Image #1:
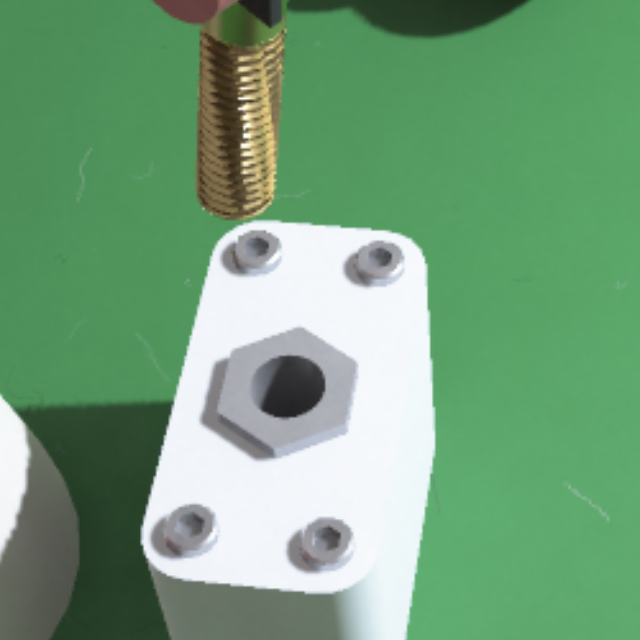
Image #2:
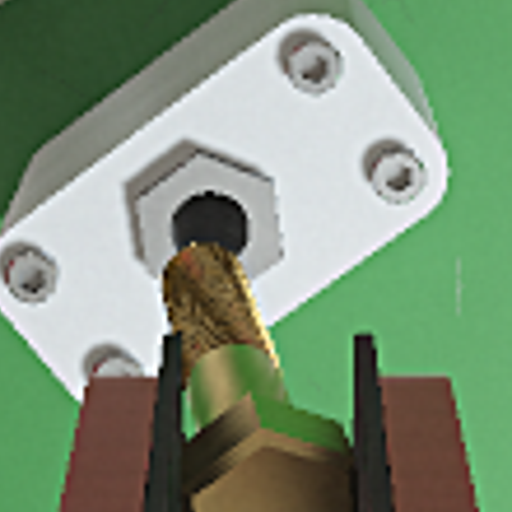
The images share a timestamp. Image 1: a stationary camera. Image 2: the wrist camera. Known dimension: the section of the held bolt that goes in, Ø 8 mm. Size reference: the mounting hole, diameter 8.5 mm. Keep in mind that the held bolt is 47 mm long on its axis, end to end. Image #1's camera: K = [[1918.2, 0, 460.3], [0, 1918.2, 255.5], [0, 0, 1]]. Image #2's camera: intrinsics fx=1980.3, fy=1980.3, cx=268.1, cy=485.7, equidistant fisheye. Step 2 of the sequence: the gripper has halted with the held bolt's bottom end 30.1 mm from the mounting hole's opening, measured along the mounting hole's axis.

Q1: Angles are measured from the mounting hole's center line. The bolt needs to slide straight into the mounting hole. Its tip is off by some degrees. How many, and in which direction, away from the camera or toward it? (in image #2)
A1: 2.5 degrees, toward the camera.
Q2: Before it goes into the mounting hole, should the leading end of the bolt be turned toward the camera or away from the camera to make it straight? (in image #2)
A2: away
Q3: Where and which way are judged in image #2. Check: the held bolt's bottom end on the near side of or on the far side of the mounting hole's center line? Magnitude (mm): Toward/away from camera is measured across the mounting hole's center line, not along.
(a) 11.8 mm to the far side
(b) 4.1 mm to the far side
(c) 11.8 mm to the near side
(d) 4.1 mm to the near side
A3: d
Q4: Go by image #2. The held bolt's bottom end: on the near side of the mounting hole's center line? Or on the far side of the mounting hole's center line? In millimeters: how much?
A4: 4.1 mm to the near side
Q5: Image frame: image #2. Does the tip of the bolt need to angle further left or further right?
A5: Further right
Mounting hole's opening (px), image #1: (287, 386)
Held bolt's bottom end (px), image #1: (235, 193)
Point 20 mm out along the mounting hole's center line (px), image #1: (270, 278)
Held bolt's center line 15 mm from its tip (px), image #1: (240, 86)
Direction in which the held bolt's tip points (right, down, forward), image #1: [-0.12, 0.66, 0.75]
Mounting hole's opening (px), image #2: (210, 230)
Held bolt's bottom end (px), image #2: (202, 281)
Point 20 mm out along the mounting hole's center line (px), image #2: (204, 289)
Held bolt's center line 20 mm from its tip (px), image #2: (229, 370)
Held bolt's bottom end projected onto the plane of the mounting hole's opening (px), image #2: (211, 193)
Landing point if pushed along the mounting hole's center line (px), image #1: (264, 364)
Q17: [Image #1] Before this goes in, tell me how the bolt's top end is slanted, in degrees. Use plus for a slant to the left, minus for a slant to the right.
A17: -8.5°
